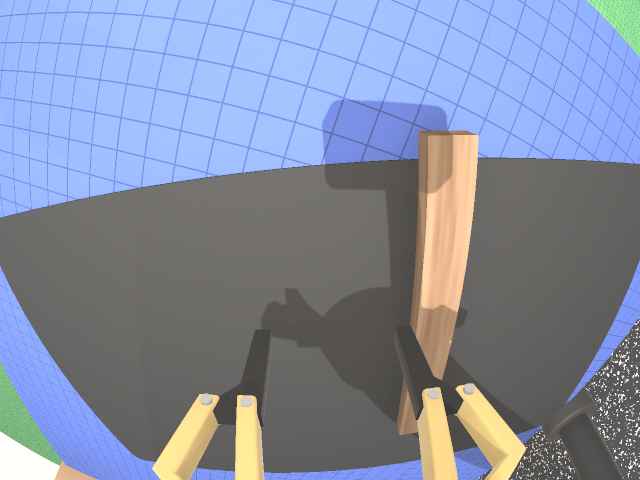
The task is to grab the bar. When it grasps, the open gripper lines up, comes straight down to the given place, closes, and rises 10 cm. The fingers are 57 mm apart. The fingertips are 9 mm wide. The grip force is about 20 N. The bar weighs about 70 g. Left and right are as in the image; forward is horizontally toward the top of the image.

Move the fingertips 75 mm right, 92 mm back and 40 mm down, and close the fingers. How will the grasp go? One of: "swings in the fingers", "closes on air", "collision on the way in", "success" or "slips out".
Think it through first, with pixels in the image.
Open fingertips: [389, 383] and [458, 375]
Their height above the table: 19 mm
Way in: clear.
Between the pads: nothing. They close 3 mm short of it.
Answer: closes on air
